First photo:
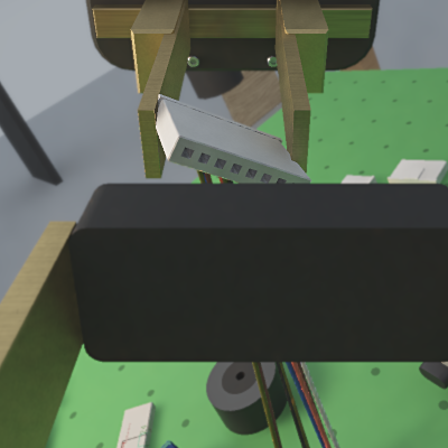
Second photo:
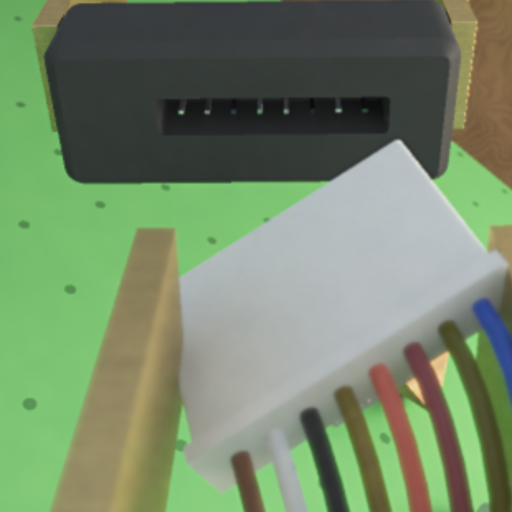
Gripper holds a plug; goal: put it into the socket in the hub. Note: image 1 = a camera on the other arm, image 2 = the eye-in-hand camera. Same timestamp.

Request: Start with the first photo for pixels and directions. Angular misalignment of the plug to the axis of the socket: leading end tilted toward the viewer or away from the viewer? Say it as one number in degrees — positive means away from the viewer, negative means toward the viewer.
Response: 1.6
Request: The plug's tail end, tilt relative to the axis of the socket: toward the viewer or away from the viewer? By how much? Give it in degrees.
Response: Toward, 1.6 degrees
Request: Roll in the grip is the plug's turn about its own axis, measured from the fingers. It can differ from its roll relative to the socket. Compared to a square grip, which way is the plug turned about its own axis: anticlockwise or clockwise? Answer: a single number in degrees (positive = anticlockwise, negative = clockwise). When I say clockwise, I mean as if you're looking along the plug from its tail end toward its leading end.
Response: 27.3
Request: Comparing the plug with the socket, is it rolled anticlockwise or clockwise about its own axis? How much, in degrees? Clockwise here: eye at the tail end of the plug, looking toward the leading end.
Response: Anticlockwise, 27.1 degrees
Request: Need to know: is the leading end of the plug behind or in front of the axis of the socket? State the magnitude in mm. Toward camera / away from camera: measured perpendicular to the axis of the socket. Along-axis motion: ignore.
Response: Behind, 0.1 mm
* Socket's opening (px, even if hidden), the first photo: (255, 236)
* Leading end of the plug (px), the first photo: (243, 171)
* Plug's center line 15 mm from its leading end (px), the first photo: (227, 144)
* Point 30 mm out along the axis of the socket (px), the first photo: (253, 164)
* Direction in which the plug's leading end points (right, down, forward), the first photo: [0.29, 0.39, -0.87]
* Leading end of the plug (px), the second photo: (288, 230)
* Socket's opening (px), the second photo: (272, 116)
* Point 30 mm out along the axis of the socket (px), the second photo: (270, 247)
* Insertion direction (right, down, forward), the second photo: [0.00, -0.51, 0.86]
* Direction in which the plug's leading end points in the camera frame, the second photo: [-0.29, -0.47, 0.84]
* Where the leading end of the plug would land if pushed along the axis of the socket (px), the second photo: (287, 117)
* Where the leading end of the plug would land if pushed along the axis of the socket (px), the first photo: (243, 237)
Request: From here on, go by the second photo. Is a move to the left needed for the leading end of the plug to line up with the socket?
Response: Yes
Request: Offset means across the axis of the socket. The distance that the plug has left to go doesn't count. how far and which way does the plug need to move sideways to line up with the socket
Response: 2.3 mm left
